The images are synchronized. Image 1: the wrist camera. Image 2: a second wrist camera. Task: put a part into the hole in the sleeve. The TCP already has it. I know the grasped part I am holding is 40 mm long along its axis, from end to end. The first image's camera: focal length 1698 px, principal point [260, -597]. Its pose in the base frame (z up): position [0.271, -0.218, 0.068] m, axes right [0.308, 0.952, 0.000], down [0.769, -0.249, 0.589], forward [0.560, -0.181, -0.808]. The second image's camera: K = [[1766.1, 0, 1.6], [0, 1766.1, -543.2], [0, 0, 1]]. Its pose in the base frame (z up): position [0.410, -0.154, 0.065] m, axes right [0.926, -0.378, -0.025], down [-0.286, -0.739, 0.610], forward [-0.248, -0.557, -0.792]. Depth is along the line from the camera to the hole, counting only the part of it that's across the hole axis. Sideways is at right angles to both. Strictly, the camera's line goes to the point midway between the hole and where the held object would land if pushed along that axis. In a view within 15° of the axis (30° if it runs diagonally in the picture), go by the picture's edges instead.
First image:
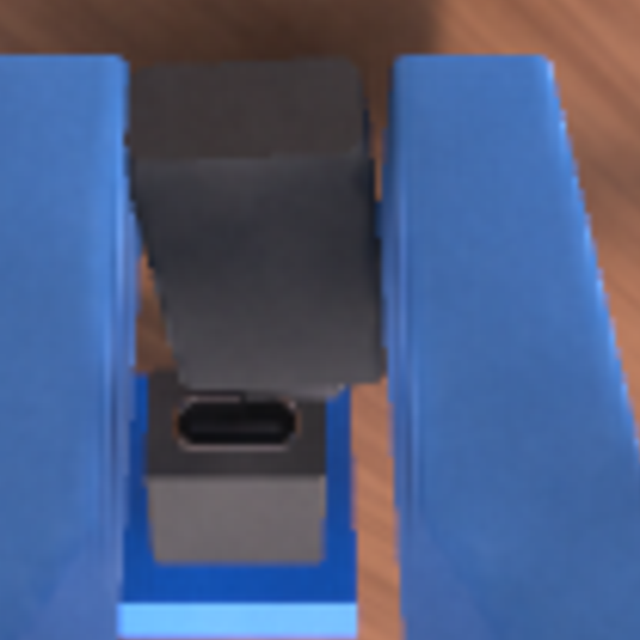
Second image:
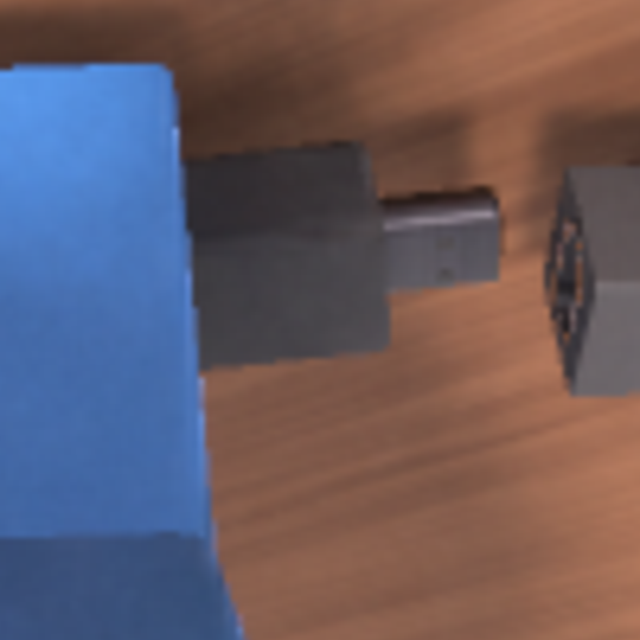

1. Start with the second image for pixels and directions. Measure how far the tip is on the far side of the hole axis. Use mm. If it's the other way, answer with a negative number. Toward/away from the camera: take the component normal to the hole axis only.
-3.1

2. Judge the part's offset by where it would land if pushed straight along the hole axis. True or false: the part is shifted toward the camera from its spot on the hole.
True

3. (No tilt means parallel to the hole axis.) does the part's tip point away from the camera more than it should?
no
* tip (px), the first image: [289, 383]
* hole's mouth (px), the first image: [236, 422]
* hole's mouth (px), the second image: [568, 281]
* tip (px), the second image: [496, 233]
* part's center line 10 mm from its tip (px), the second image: [327, 251]
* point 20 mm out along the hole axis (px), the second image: [233, 286]
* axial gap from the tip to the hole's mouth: 4.4 mm
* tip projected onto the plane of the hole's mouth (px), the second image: [572, 232]
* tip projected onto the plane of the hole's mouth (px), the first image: [289, 410]
